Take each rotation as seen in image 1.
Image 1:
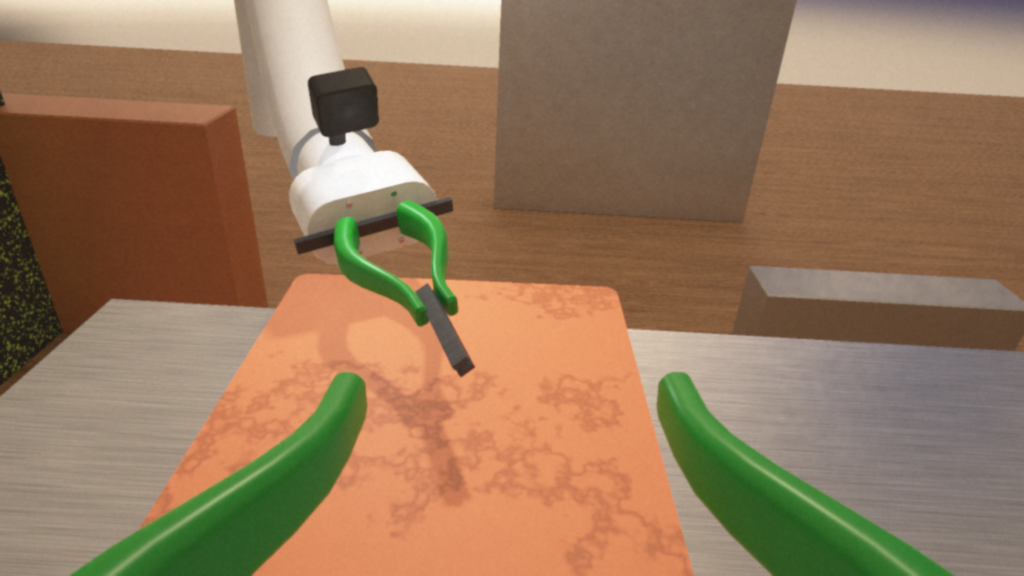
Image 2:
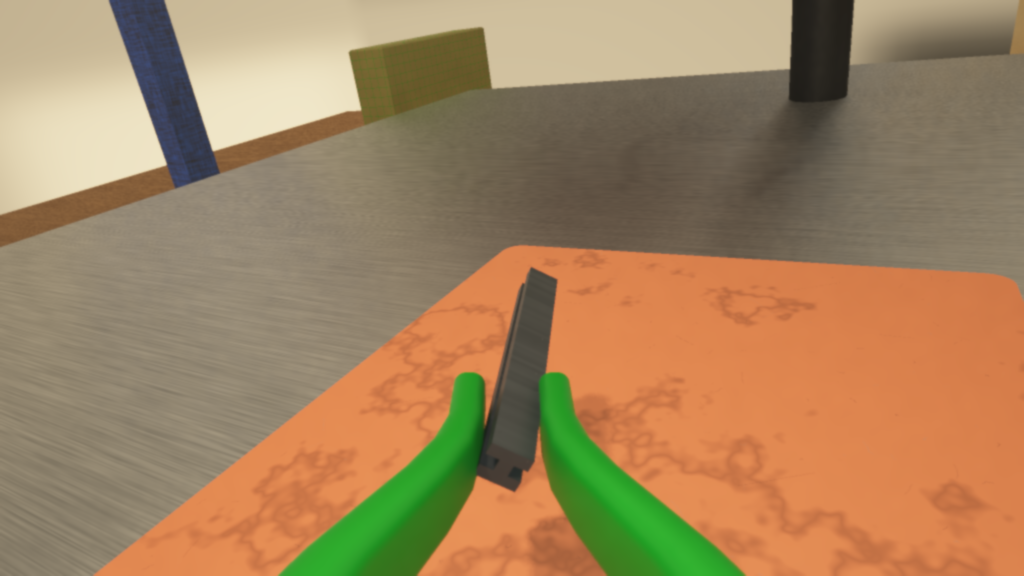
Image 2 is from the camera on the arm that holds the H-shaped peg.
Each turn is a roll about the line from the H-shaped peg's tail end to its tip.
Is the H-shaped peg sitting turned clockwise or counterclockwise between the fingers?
counterclockwise

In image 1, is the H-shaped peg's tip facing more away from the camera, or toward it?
toward

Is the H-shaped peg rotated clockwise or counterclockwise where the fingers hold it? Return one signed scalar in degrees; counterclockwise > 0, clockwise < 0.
25.0
